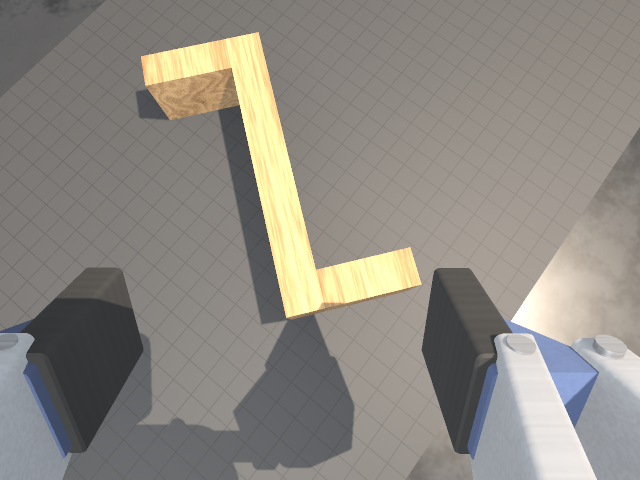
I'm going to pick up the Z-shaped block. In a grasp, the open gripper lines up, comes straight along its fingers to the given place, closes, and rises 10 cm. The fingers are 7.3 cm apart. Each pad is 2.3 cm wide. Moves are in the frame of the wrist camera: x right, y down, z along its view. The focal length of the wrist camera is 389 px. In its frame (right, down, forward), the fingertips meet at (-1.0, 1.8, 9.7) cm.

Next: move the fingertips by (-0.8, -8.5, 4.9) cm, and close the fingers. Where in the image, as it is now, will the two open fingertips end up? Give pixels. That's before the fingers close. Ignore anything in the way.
(174, 62) and (369, 62)

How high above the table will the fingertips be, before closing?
4.9 cm

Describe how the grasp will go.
The fingers miss it, and close on air.
